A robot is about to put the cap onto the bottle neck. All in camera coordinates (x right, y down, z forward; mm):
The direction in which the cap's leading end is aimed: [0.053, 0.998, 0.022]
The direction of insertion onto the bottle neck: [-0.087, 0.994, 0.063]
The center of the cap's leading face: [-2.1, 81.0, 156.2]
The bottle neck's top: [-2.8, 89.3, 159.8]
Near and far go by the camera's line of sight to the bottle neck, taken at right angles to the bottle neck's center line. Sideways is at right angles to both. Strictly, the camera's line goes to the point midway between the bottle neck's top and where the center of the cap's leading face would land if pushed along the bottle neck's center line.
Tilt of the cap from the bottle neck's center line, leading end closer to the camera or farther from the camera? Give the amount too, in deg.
2 deg closer
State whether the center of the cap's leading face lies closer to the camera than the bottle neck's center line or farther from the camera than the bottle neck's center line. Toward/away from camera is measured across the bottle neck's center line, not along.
closer
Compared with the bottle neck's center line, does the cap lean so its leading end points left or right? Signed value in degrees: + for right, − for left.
8
